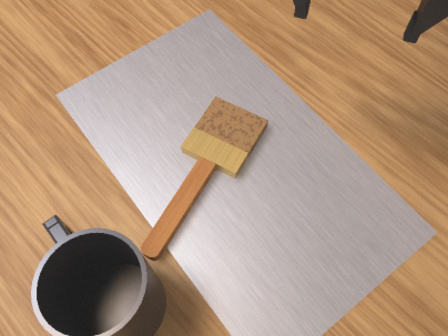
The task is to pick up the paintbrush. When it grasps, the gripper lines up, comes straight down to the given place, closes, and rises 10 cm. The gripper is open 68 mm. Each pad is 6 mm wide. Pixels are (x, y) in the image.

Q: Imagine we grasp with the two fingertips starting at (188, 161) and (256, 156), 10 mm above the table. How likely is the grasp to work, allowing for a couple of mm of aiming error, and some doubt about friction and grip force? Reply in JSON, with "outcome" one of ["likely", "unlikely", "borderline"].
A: {"outcome": "borderline"}
